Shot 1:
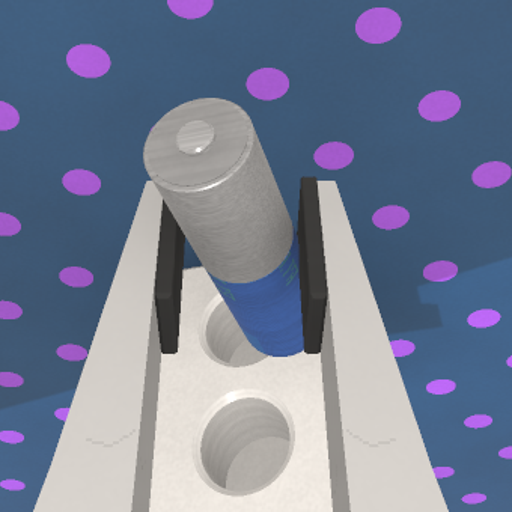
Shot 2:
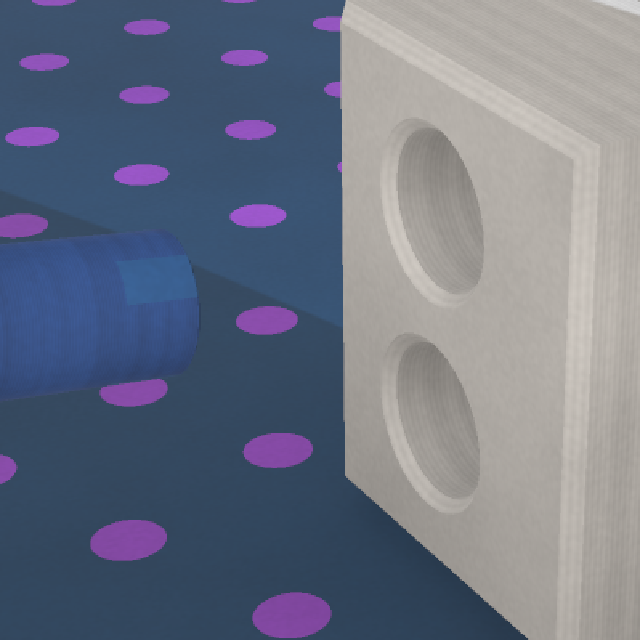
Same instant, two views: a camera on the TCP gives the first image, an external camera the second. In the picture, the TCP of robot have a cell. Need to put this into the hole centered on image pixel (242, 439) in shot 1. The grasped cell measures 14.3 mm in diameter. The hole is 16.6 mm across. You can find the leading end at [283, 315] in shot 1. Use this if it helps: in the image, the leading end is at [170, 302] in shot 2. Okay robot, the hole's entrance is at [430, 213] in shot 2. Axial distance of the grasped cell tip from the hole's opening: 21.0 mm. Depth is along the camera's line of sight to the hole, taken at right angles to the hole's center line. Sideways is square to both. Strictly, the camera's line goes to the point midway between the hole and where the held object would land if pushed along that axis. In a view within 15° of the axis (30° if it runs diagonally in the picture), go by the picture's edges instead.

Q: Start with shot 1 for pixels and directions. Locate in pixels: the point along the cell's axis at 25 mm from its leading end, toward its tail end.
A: [246, 241]
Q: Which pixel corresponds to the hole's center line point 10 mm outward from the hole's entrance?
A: [226, 412]
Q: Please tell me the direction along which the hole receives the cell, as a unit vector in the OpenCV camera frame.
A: [0.27, 0.74, 0.61]
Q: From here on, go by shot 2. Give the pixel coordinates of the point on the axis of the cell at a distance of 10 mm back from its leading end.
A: [68, 314]
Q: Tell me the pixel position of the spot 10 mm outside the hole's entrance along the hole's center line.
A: [338, 237]
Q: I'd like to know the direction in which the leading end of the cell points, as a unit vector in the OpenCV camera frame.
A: [0.76, -0.07, 0.64]
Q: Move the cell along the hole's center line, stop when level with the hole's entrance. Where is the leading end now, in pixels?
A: [362, 252]
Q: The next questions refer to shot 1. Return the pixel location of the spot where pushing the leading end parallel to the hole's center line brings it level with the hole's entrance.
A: [311, 378]
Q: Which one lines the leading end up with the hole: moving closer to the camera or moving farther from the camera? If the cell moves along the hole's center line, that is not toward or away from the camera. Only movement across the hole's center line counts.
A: closer
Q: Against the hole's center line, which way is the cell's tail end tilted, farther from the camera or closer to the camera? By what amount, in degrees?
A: 7 degrees closer
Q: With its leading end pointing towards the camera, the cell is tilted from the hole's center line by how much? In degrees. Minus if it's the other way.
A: -7
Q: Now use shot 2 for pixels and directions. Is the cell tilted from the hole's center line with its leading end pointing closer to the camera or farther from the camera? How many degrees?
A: 3 degrees farther
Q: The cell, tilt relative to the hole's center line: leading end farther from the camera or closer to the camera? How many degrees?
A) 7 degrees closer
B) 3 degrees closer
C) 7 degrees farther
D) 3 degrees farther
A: D
